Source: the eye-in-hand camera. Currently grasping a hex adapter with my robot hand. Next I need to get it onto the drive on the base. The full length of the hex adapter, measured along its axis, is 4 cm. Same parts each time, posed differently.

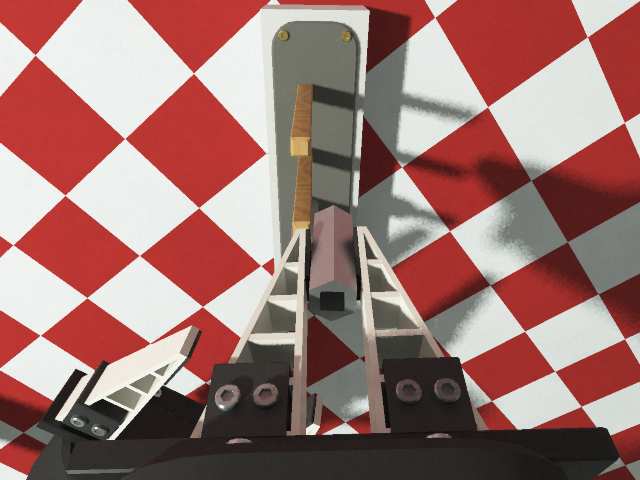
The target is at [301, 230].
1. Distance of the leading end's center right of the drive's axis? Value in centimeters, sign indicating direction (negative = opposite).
1.06

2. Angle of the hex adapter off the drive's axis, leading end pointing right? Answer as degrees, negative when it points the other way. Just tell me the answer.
2

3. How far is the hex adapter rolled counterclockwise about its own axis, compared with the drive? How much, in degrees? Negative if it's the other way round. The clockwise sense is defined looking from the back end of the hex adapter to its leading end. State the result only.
-2

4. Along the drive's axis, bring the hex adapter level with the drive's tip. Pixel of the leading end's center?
[332, 222]

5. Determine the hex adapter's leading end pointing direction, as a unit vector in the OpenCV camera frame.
[0.02, -0.55, 0.83]

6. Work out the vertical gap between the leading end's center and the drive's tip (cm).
0.05 cm

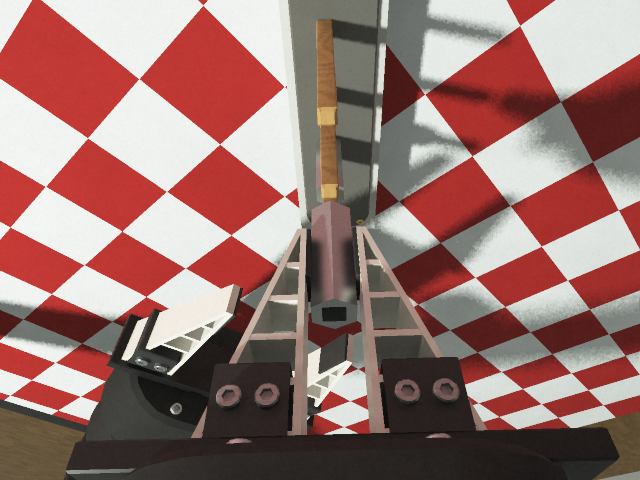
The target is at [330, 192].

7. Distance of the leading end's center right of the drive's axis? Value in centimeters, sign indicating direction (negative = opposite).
0.00

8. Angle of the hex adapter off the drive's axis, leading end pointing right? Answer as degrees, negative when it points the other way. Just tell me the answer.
0

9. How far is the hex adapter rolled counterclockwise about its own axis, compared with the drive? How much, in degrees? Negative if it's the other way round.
0

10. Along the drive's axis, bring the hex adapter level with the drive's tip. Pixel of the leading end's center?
[330, 192]

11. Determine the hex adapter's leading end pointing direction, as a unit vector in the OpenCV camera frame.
[-0.01, -0.72, 0.70]

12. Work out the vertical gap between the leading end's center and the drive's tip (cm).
1.23 cm

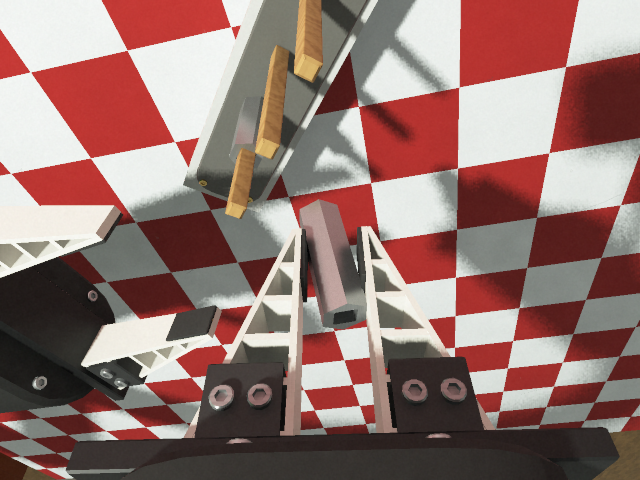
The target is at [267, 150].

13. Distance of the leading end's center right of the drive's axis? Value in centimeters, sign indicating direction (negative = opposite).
1.78

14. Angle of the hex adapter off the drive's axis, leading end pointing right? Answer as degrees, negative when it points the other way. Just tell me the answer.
-11

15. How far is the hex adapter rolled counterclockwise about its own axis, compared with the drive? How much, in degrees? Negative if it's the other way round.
26

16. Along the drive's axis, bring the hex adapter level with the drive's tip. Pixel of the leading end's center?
[317, 195]

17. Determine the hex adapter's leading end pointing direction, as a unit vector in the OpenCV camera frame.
[-0.20, -0.76, 0.62]

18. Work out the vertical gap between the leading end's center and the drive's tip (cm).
0.97 cm

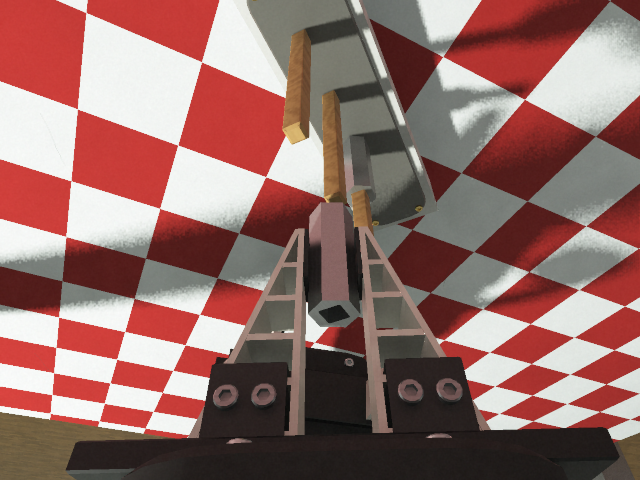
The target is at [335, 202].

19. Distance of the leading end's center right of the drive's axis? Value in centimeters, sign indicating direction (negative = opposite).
-0.18

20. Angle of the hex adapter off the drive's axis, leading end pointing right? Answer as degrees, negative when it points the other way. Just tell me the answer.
0

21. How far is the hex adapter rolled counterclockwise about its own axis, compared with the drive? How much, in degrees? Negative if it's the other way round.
3

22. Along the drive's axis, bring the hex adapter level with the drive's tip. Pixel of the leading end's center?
[330, 202]

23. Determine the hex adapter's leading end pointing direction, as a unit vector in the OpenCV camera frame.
[-0.01, -0.72, 0.70]

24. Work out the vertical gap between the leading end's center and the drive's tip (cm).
0.69 cm

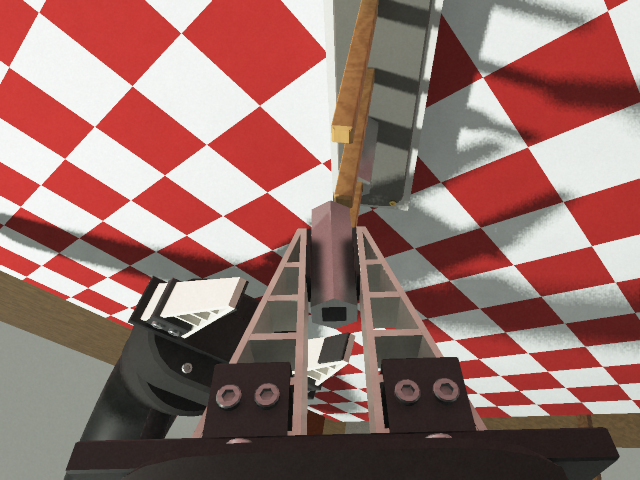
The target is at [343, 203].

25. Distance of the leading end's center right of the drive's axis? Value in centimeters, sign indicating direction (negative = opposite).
-0.32

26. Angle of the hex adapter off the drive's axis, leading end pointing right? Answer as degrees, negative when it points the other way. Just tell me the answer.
-9

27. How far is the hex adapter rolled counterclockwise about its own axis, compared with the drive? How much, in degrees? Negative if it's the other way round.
0

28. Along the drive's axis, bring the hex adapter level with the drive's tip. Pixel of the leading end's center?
[333, 202]

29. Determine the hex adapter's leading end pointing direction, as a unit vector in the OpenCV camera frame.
[-0.01, -0.72, 0.70]

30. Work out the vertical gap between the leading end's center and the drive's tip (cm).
0.58 cm

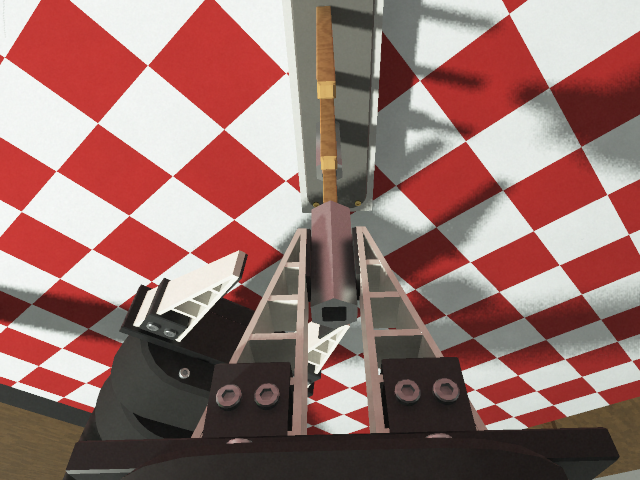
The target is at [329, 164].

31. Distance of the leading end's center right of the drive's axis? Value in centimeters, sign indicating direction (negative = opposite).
0.00

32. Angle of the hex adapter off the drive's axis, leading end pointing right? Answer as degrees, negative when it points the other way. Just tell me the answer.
0

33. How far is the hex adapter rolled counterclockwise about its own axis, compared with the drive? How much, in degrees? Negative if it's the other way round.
0

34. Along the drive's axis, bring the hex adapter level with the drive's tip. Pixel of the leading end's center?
[329, 164]

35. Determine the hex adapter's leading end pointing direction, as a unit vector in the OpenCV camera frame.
[-0.01, -0.71, 0.70]

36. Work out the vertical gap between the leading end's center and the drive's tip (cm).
2.94 cm

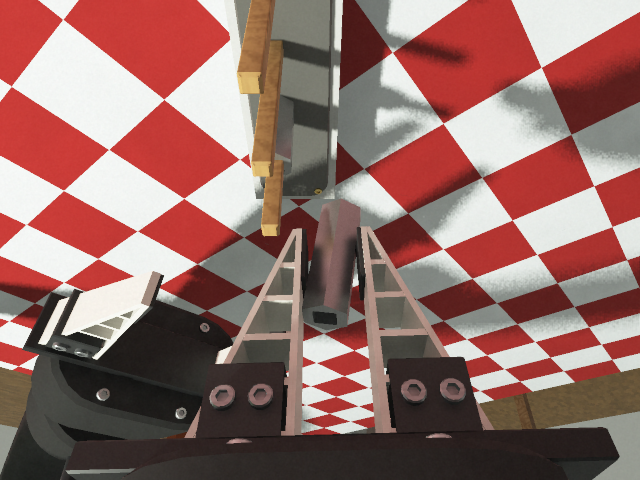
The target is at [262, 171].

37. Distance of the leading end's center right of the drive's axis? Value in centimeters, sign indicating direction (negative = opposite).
2.59

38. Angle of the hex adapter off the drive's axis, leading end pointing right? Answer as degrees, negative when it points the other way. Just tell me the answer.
9

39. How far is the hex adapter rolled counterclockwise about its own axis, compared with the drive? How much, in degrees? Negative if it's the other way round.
4

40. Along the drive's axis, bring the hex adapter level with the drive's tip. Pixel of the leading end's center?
[341, 206]

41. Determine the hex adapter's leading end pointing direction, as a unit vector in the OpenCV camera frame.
[0.14, -0.78, 0.61]

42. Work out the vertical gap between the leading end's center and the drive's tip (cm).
0.29 cm

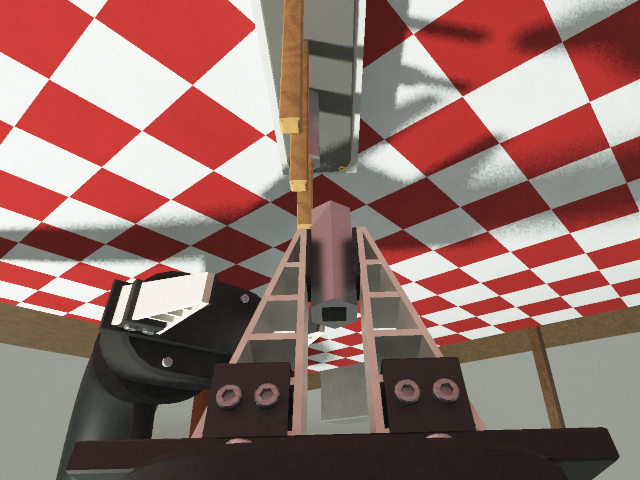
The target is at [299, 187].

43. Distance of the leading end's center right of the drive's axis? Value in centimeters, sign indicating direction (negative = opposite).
1.09

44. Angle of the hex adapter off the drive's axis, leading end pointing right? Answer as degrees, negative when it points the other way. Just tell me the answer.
0

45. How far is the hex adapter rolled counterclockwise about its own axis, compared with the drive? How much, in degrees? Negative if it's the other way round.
0

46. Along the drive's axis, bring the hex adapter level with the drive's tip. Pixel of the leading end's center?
[330, 187]

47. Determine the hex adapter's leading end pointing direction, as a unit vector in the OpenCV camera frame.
[-0.01, -0.72, 0.70]

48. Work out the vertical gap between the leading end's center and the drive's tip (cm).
1.19 cm
